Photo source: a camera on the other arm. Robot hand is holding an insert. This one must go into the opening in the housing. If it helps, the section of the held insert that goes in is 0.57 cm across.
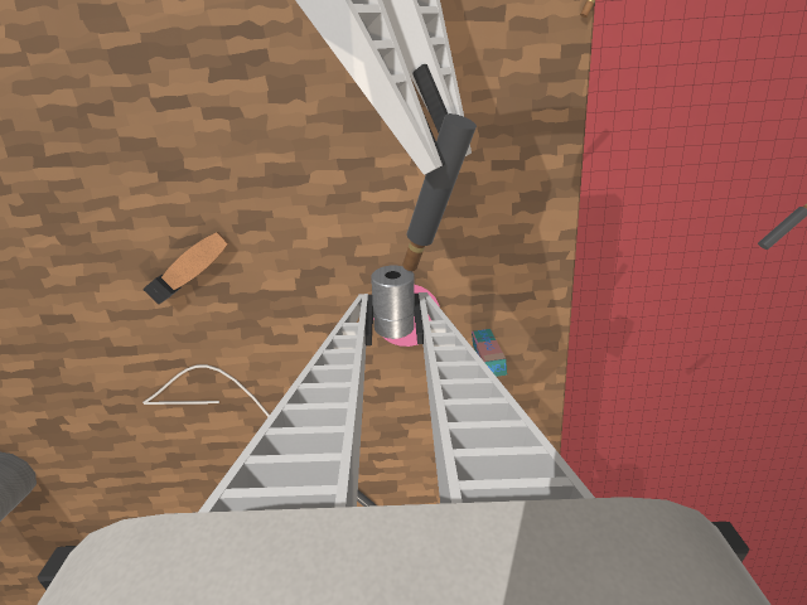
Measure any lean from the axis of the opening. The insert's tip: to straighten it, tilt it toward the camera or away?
Toward, by 11.4°.
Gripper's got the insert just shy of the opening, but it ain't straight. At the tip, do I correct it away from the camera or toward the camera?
Toward
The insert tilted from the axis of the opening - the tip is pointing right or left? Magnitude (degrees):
Left, 15.1°
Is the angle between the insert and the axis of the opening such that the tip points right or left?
Left
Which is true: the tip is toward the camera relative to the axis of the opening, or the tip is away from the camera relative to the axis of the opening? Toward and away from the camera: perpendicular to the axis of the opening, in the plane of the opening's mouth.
Away
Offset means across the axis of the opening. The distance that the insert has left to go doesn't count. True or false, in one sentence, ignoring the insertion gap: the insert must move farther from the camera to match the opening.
False, it must not move farther from the camera.
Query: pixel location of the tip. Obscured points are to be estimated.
[409, 266]
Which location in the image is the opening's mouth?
[392, 275]
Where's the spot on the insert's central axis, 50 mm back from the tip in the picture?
[453, 140]
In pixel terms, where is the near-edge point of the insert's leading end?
[409, 271]
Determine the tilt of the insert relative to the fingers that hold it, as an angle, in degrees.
50.7°
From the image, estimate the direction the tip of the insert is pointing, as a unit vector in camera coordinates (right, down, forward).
[-0.25, 0.69, 0.67]
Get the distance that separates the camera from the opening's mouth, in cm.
16.1 cm
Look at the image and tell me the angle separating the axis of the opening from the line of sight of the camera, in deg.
60.8°
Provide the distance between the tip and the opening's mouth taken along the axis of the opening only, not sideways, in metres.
0.0017 m
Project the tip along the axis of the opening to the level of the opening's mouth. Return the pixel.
[409, 270]
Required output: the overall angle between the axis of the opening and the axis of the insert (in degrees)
18.8°
